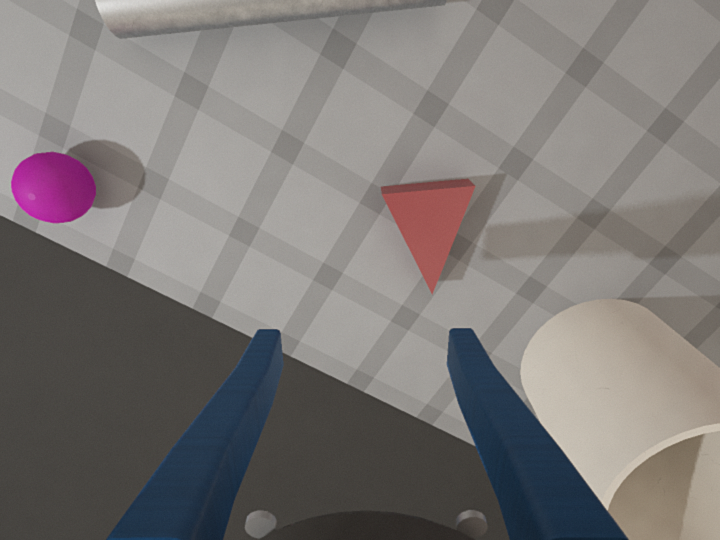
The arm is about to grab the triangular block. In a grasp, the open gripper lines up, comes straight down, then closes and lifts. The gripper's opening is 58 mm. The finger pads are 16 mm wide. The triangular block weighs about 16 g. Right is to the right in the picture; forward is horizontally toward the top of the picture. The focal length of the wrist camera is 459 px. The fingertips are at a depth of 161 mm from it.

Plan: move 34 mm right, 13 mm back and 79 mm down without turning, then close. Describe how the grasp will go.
It's held firmly, and lifts cleanly.

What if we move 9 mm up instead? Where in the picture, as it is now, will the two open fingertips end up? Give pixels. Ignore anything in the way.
(278, 363) and (452, 362)

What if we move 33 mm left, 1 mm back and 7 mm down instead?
(195, 341) and (354, 340)

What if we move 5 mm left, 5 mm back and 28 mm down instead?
(282, 322) and (423, 321)
